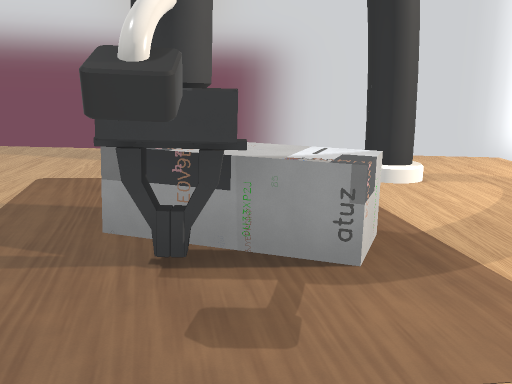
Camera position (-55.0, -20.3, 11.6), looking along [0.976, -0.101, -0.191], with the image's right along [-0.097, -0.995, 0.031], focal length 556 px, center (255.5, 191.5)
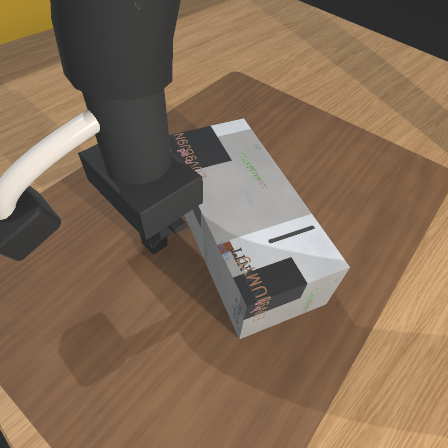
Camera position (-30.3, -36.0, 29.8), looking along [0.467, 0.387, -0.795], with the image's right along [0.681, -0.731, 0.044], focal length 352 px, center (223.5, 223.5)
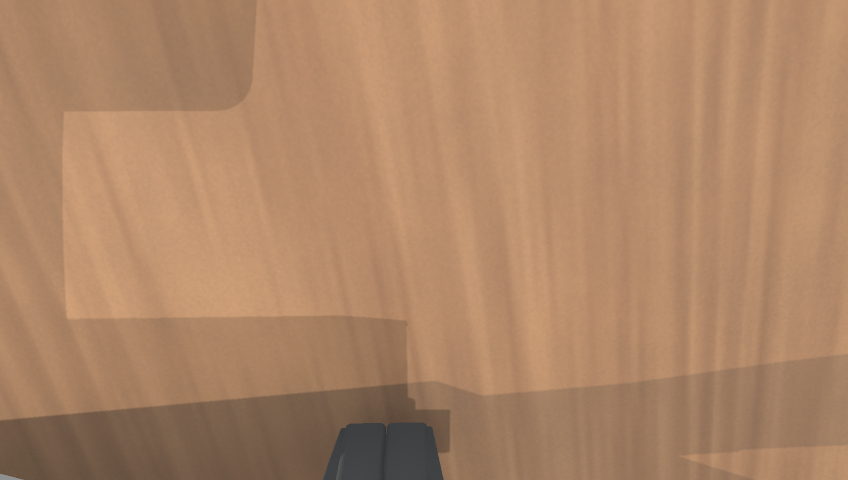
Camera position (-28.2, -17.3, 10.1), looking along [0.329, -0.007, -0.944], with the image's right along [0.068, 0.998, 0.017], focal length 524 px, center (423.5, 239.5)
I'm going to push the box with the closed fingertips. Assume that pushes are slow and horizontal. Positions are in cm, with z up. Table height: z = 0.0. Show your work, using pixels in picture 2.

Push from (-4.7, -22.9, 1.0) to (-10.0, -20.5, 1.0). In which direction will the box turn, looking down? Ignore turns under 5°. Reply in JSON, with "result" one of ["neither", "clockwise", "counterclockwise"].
Center of mass: (241, 216)
Path: (281, 185) to (234, 198)
Looking along the push, its line passes 4.2 cm right of the center of mass.
Pushing on the right turns it counterclockwise.
Answer: {"result": "counterclockwise"}
